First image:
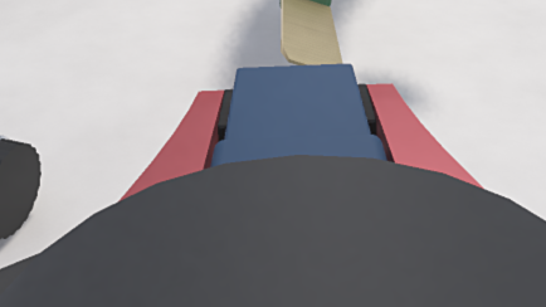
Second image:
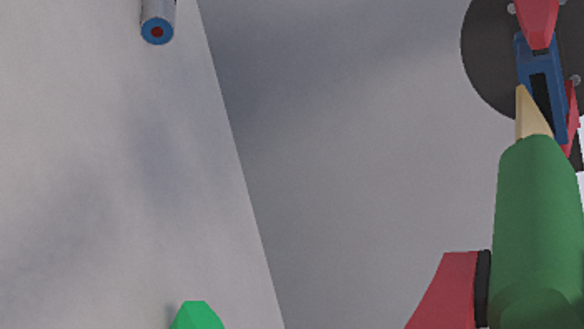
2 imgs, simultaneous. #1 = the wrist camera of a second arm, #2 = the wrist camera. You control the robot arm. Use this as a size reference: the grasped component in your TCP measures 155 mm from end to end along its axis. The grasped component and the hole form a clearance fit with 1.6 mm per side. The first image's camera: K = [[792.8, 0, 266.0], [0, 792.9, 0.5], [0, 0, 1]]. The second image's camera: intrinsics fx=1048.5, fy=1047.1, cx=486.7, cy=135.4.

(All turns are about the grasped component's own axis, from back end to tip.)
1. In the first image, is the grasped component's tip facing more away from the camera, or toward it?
Toward
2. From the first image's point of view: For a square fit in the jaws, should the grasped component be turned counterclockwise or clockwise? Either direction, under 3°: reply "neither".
Counterclockwise
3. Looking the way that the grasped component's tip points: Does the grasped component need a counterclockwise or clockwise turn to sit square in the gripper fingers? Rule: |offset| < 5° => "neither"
Clockwise
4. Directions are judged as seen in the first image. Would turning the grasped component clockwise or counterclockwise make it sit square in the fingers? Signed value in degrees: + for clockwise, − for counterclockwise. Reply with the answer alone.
-28
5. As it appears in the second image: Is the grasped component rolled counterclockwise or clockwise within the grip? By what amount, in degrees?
28° counterclockwise
